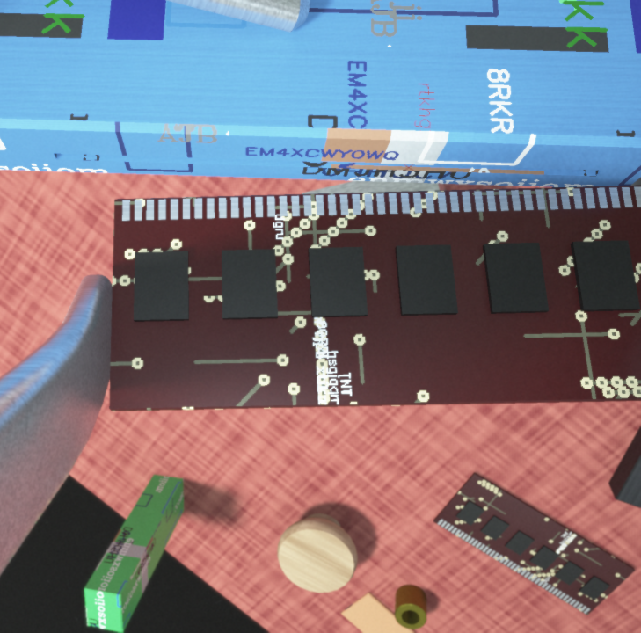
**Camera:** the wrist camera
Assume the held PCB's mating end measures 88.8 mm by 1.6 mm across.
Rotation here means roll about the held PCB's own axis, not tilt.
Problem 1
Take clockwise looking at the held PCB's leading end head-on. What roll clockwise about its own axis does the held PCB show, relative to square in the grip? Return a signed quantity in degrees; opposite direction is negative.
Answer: 0

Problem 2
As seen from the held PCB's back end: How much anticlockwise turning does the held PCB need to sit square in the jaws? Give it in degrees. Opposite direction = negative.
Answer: 0
